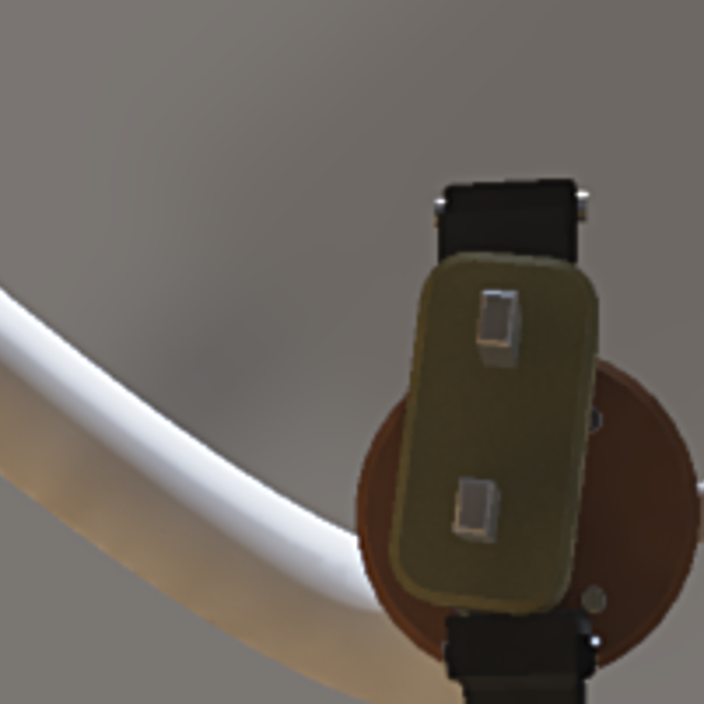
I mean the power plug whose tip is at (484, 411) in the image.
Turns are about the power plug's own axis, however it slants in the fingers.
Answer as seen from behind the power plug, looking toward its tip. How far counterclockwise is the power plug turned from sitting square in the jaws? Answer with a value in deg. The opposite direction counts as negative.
8

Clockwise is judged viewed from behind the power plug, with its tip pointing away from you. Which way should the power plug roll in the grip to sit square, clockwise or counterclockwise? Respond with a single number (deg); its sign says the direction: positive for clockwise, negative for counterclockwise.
8

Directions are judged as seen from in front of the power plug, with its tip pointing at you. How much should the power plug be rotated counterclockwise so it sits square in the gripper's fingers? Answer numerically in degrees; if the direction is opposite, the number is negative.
8
